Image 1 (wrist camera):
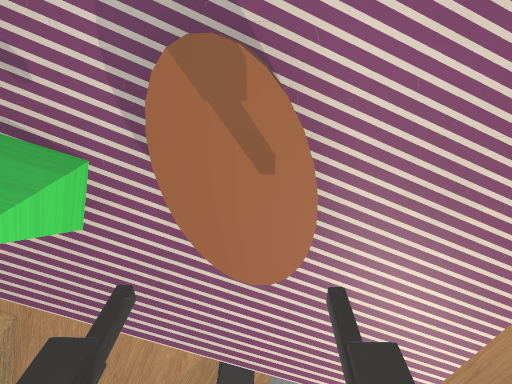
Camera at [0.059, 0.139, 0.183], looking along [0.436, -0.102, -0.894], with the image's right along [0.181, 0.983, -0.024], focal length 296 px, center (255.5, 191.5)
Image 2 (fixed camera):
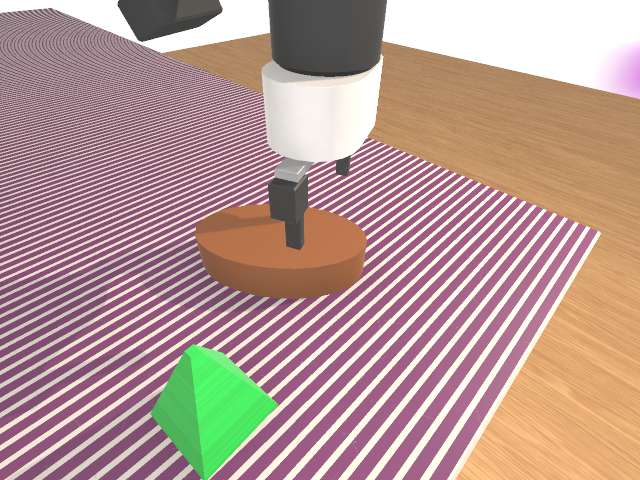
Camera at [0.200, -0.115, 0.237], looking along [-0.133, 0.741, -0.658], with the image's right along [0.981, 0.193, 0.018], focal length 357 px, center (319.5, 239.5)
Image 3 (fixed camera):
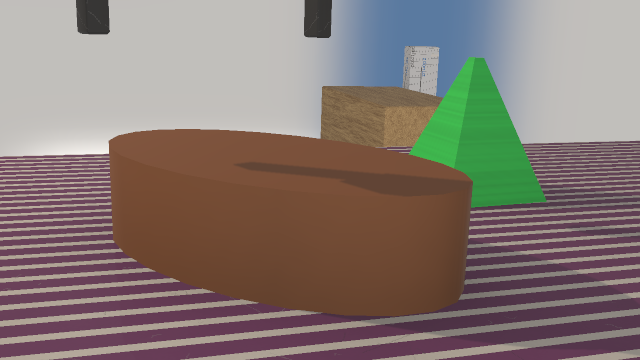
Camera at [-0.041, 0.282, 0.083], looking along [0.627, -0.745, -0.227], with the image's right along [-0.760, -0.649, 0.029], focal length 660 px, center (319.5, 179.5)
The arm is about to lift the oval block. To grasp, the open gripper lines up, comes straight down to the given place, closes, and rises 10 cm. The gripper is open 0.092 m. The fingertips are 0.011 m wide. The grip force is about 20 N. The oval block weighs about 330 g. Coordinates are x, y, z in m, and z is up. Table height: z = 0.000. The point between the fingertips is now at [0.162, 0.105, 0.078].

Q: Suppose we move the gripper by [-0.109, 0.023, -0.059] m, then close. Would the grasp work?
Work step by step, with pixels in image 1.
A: Open fingertips: [147, 35] and [334, 33]
Their height above the table: 0.019 m
Way in: clear.
The fingers overlap it by 0.017 m from their tips.
They only catch its edge, so the first finger pushes it aside.
Answer: No
